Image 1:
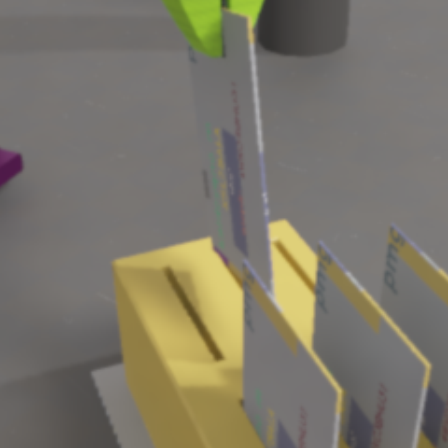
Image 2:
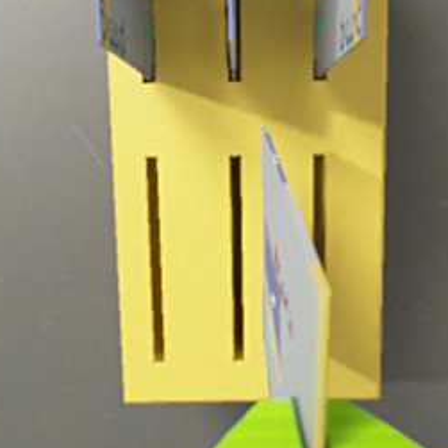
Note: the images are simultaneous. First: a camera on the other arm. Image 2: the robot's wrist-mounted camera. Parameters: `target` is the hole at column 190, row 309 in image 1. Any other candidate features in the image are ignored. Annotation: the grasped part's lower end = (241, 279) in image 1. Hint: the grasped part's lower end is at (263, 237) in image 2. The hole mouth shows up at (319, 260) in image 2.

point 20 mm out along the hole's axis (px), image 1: (187, 261)
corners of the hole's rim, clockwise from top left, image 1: (160, 266), (168, 264), (225, 358), (215, 361)
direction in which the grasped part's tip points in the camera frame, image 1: [0.13, 0.87, 0.47]
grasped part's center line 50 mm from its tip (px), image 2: (282, 347)
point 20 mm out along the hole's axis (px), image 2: (331, 277)
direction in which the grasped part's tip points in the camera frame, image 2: [-0.02, -0.34, 0.94]
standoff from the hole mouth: 14.4 mm
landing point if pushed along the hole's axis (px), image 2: (261, 228)
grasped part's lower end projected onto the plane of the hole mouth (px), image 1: (242, 313)

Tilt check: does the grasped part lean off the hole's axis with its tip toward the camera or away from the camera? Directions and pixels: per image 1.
toward

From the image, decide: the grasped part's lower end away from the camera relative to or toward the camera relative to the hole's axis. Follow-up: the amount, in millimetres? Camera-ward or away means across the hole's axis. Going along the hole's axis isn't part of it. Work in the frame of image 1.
toward, 3.1 mm

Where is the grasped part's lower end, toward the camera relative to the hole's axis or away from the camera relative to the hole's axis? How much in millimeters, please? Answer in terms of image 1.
toward, 3.1 mm
